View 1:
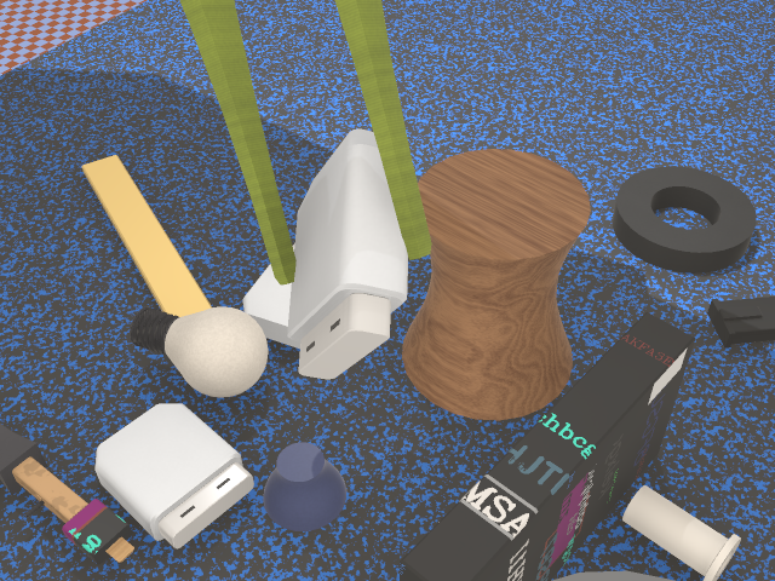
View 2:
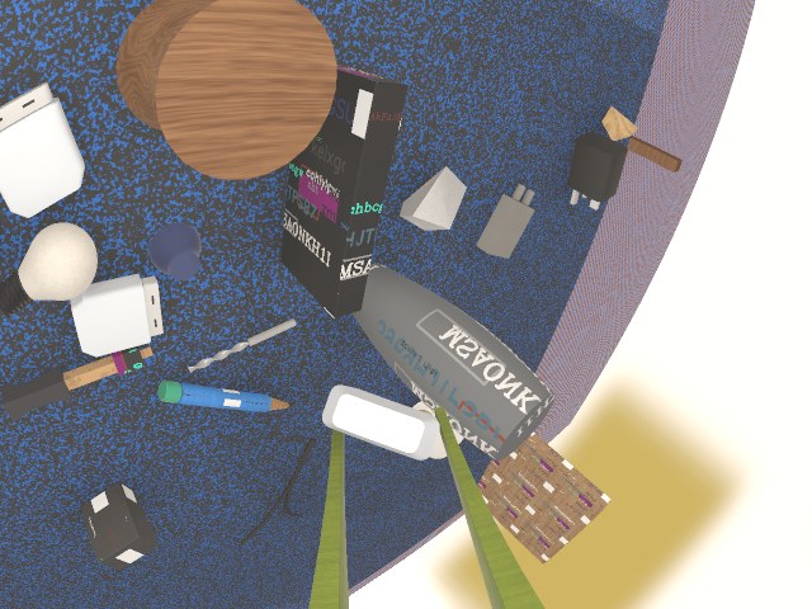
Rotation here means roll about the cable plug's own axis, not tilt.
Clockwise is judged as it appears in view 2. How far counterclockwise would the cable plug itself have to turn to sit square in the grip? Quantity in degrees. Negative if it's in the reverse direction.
+28
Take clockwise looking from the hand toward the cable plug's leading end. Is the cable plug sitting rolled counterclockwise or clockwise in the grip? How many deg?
Clockwise, 28 degrees
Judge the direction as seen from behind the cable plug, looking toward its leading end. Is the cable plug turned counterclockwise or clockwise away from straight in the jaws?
Clockwise
